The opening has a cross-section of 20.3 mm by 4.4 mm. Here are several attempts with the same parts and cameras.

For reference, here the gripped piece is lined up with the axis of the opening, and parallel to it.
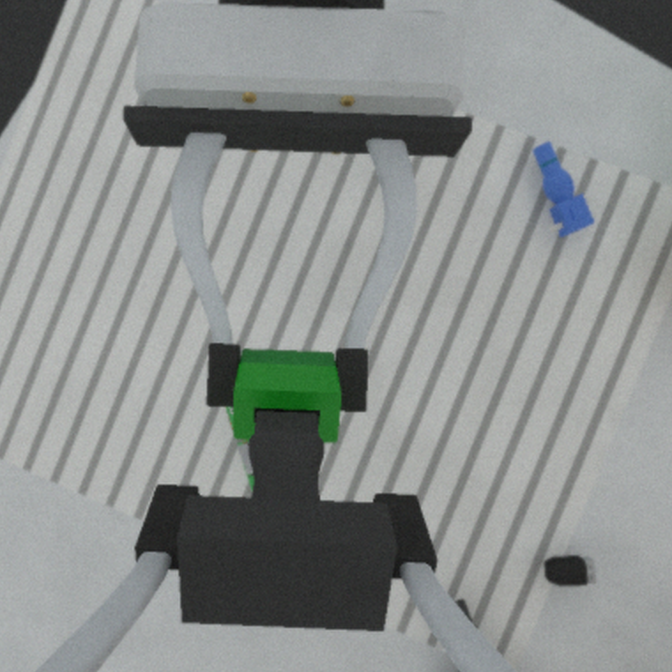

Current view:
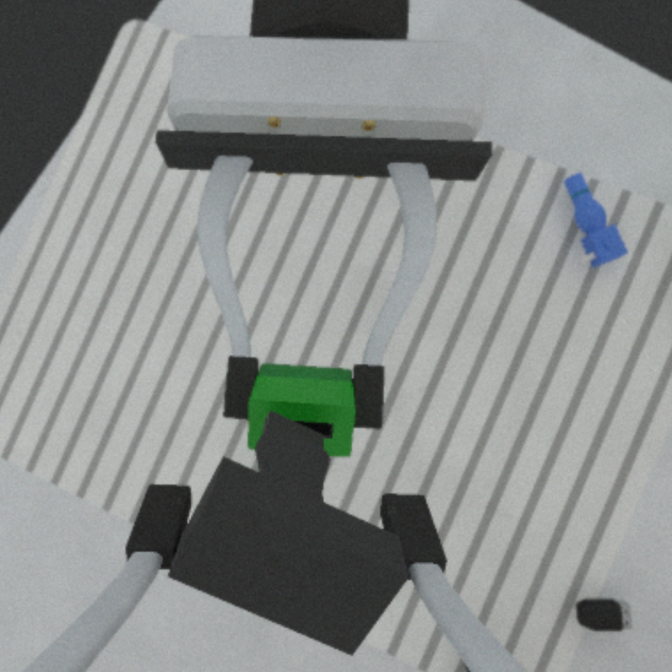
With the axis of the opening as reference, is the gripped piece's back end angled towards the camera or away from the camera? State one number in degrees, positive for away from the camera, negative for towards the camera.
-1.7

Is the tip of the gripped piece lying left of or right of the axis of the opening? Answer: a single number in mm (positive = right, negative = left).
-2.1

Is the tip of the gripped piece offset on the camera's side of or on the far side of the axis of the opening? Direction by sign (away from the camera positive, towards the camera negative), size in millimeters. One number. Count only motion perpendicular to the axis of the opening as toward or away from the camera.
-0.7

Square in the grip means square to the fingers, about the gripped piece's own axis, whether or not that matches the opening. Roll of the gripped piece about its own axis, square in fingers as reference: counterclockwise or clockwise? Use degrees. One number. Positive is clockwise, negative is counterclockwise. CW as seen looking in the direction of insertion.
24.2

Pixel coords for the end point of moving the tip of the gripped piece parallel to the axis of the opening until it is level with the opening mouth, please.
(294, 426)

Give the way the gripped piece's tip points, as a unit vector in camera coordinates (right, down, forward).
[0.05, -0.33, 0.94]

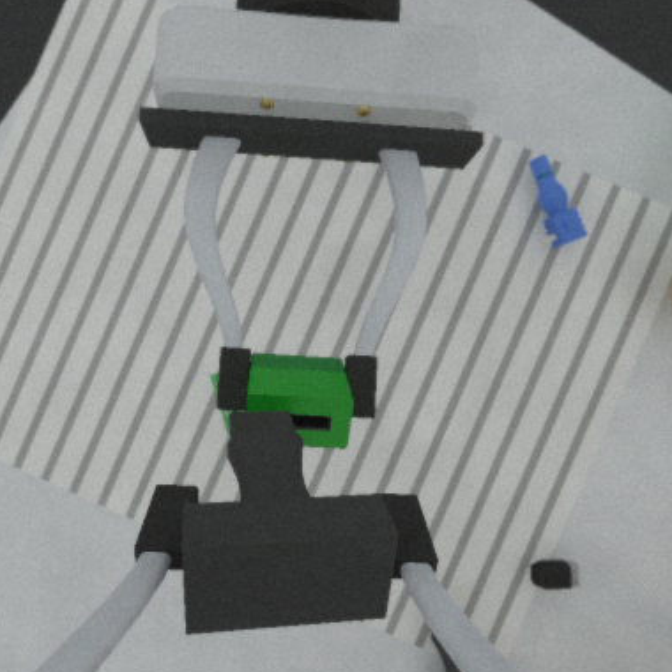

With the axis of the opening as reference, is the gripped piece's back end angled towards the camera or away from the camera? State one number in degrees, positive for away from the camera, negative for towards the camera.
0.3

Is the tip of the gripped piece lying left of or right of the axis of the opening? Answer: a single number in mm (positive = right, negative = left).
-13.0

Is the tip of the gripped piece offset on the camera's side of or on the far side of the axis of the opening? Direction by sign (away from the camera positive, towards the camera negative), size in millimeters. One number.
-3.1

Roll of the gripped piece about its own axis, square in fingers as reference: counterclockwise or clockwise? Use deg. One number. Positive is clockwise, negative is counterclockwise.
0.0

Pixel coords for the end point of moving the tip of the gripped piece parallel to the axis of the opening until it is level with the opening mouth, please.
(259, 414)

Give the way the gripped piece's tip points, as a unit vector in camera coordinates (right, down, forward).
[-0.12, -0.41, 0.90]

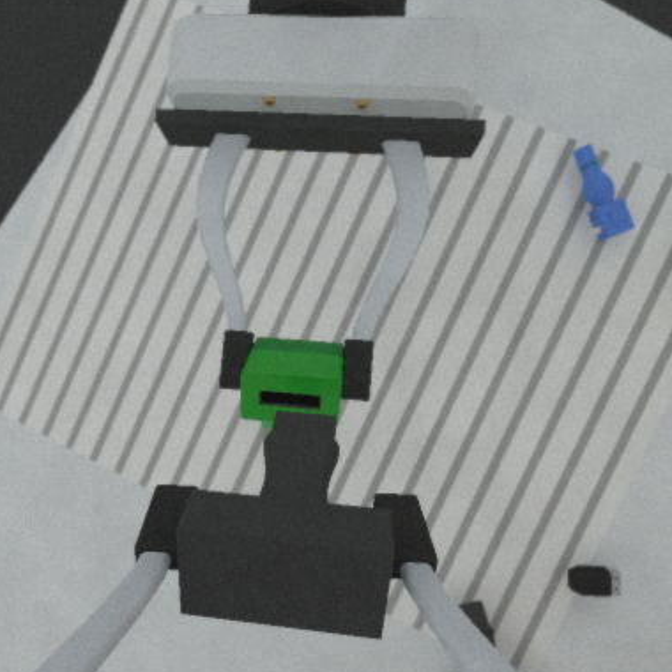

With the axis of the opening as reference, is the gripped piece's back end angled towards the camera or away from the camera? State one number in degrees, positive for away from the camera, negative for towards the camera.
0.0

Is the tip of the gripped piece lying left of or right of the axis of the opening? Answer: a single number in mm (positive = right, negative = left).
6.4

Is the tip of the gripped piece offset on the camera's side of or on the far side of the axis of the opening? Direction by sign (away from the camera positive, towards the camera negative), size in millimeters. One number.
-1.6

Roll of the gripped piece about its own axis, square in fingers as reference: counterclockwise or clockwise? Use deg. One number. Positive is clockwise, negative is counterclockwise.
0.0

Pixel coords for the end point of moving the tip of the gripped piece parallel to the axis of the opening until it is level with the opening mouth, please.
(308, 399)

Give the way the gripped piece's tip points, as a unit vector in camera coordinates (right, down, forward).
[0.12, -0.40, 0.91]

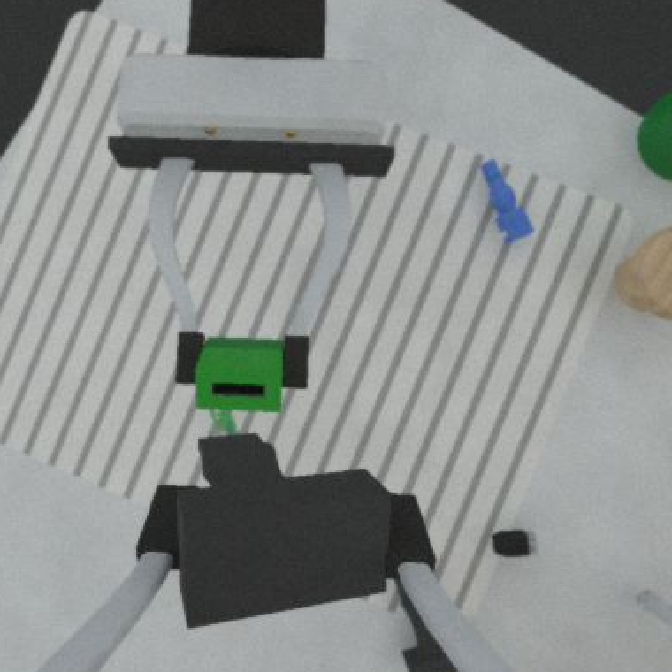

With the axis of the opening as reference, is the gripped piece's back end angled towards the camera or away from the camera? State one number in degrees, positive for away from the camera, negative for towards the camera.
-13.9

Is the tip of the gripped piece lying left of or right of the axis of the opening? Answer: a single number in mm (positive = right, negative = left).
-0.5

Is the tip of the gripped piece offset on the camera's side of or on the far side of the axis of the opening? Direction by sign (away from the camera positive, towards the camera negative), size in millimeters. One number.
-2.9

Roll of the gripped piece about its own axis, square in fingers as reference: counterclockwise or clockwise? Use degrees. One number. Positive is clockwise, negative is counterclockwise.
-1.7

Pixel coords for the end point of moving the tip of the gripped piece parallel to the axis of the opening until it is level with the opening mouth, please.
(238, 383)

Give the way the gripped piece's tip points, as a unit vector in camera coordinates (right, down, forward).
[-0.28, -0.21, 0.94]

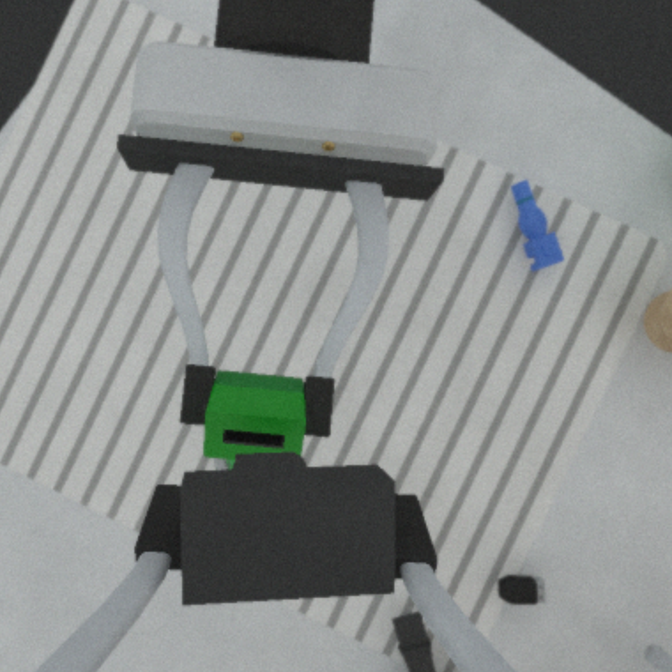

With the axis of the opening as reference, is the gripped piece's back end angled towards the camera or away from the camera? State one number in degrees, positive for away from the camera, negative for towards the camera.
-20.8

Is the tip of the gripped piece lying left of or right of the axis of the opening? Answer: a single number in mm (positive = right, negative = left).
4.4

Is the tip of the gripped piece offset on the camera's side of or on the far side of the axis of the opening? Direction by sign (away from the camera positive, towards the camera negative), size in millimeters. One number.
0.4

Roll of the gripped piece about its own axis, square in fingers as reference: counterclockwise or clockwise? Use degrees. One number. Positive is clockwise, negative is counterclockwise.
-2.7

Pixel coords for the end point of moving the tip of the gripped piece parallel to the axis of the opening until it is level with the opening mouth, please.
(266, 441)

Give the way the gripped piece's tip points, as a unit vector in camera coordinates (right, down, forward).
[-0.09, -0.07, 0.99]

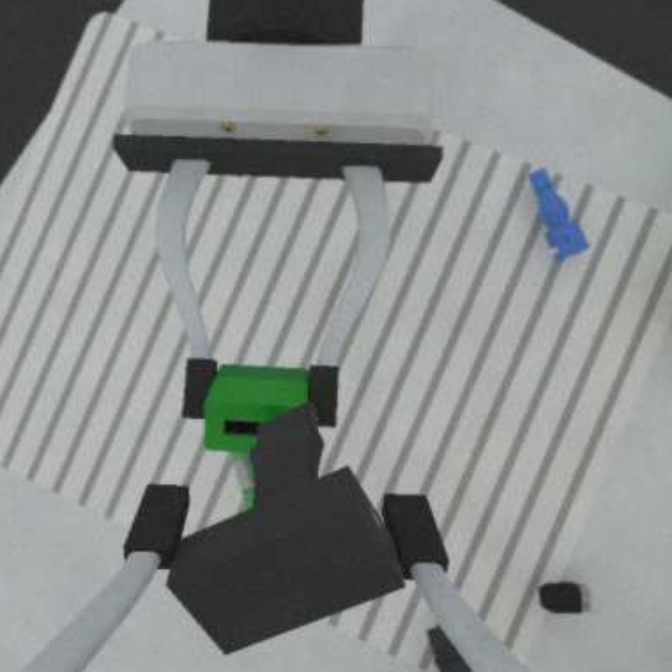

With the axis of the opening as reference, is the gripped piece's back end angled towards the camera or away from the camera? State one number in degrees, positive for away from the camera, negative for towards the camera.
1.8

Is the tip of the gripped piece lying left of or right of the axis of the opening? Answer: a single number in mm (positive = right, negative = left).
9.9

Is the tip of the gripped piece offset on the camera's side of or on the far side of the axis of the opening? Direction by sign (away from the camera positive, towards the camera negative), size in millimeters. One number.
-9.0

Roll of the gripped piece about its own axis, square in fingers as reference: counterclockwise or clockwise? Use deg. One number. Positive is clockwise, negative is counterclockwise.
-31.1

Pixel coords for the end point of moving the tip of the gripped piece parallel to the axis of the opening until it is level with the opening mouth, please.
(287, 411)

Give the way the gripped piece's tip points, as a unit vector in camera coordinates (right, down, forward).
[0.02, -0.41, 0.91]

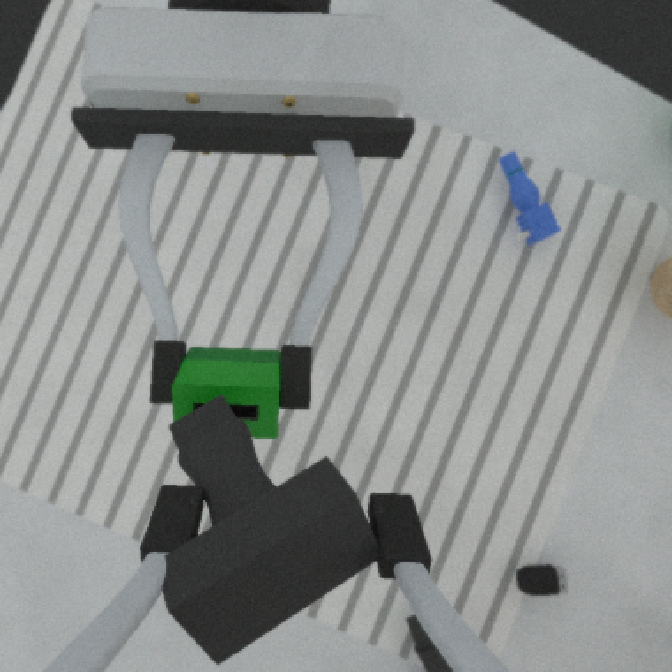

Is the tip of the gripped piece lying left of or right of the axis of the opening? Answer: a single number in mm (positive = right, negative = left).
-8.7

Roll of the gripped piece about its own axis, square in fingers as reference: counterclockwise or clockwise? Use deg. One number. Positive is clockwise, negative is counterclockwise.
-23.7

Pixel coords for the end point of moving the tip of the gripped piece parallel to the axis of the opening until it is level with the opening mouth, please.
(199, 408)

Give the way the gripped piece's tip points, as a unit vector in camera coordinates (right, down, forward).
[-0.38, -0.43, 0.82]
